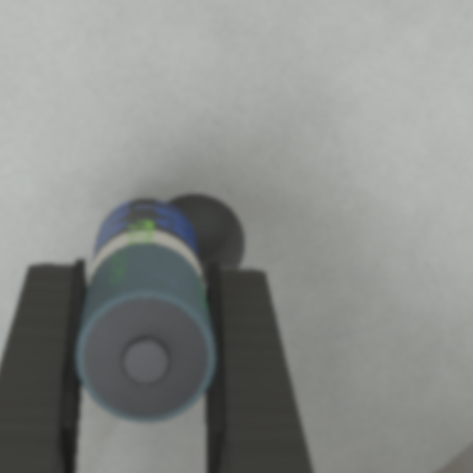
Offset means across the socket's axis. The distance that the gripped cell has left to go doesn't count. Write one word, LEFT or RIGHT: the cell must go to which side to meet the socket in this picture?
RIGHT
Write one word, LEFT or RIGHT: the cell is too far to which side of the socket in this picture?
LEFT
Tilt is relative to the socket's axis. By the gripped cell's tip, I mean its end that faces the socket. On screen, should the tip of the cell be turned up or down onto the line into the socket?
down
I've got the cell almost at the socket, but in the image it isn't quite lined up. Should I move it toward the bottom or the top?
bottom
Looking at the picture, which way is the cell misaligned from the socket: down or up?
Up
